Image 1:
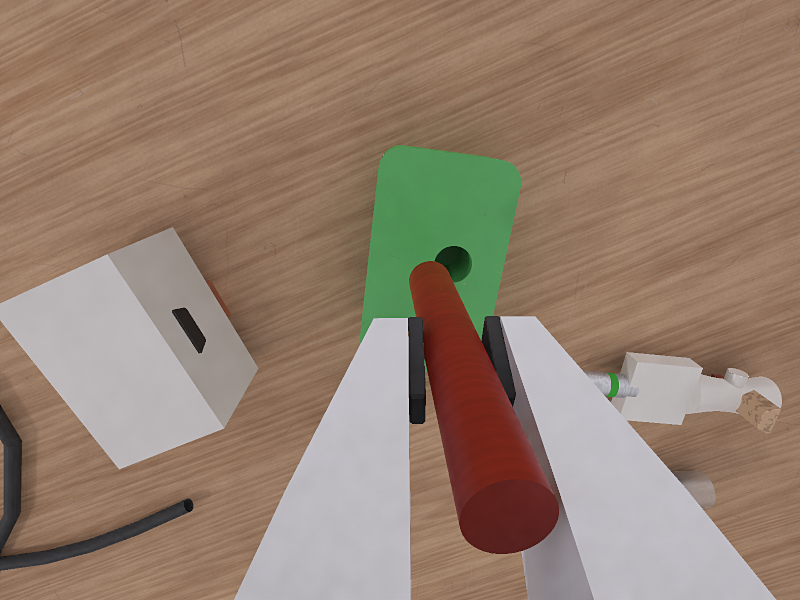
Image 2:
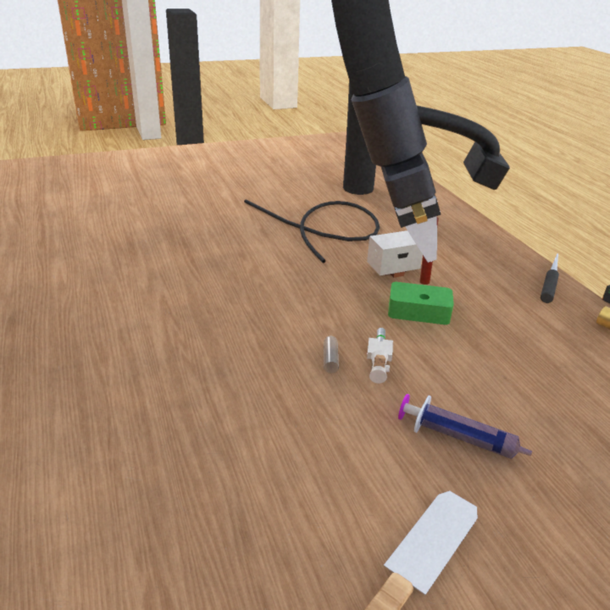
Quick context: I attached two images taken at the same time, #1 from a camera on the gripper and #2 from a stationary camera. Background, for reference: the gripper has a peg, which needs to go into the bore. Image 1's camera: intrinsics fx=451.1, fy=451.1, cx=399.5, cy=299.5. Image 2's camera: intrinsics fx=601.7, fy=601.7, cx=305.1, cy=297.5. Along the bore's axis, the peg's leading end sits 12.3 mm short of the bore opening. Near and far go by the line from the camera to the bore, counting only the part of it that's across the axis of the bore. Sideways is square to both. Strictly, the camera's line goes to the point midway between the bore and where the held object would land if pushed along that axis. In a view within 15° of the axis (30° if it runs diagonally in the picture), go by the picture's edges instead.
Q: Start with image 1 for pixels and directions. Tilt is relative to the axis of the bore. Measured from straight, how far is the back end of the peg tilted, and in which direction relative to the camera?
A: 3°, away from the camera
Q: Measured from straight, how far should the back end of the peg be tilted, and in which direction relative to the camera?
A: 3°, toward the camera
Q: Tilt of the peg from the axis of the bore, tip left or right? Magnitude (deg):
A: left, 1°
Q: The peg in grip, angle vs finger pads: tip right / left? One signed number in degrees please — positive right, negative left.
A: -4
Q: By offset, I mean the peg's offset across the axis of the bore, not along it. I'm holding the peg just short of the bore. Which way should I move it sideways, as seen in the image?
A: Right.
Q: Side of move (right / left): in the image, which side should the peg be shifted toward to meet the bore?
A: Right
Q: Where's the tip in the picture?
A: [429, 280]
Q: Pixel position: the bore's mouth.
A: [453, 264]
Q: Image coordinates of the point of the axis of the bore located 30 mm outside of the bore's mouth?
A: [472, 305]
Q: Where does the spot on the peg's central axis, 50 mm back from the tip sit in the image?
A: [472, 408]
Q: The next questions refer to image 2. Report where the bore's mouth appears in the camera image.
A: [424, 296]
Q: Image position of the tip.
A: [424, 281]
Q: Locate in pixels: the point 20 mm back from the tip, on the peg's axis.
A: [427, 264]
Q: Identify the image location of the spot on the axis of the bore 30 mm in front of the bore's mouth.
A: [429, 269]
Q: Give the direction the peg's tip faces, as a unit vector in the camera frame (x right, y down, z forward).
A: [0.00, 0.82, 0.57]
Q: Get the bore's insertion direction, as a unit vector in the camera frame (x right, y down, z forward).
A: [-0.04, 0.84, 0.54]
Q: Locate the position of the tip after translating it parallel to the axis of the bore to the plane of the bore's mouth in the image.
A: [422, 292]
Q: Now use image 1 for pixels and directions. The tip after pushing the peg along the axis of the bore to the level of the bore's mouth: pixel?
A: [425, 266]
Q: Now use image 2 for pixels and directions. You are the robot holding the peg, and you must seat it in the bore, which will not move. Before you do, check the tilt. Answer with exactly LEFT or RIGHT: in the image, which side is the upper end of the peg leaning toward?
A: LEFT
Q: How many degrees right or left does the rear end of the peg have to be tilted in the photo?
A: 2° right.
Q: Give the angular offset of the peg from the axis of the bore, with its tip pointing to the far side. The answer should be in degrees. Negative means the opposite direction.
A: 3
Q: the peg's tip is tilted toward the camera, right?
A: no
